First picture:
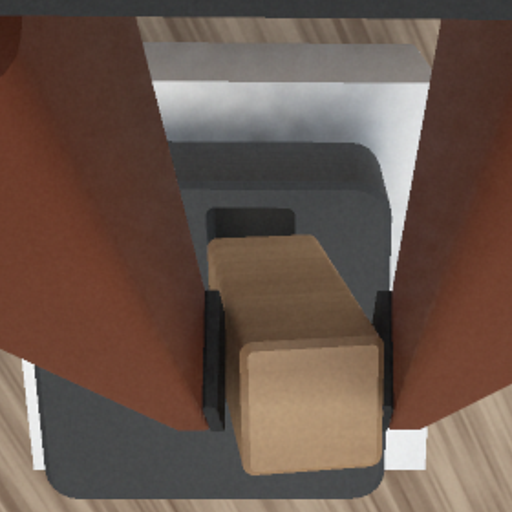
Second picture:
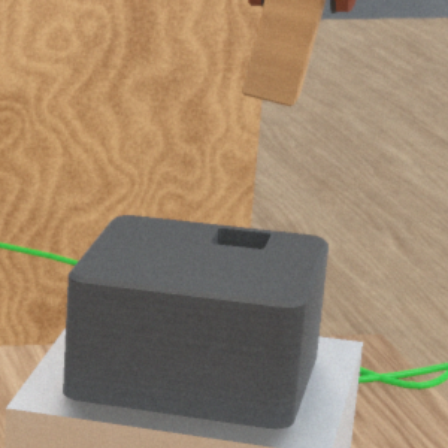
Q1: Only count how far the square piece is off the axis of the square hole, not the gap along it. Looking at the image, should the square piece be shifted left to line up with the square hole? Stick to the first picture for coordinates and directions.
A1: Yes
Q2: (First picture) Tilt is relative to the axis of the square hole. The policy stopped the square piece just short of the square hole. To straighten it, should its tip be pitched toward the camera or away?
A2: Its tip should be pitched toward the camera.
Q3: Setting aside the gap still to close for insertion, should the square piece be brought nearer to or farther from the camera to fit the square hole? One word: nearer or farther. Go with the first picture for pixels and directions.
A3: farther
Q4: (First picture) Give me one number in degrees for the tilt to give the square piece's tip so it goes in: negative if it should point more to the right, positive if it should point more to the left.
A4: -9°
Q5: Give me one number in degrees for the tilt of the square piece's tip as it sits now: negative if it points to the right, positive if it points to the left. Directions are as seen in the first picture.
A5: +9°
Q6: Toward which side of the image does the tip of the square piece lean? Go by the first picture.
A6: Left
